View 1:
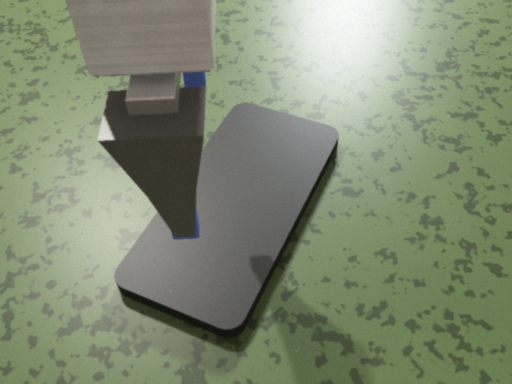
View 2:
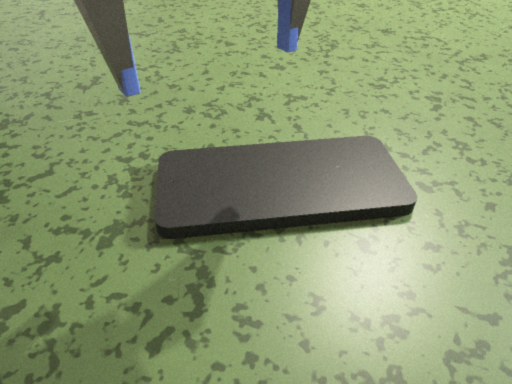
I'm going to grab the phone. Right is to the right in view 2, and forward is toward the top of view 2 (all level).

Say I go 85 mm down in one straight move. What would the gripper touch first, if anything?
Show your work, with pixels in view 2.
Path of the gripper's tip: [215, 68] to [224, 199]
Height above the table: 79 mm to -6 mm
After 70 mm, a finger hits the phone at [280, 152].
Answer: The phone
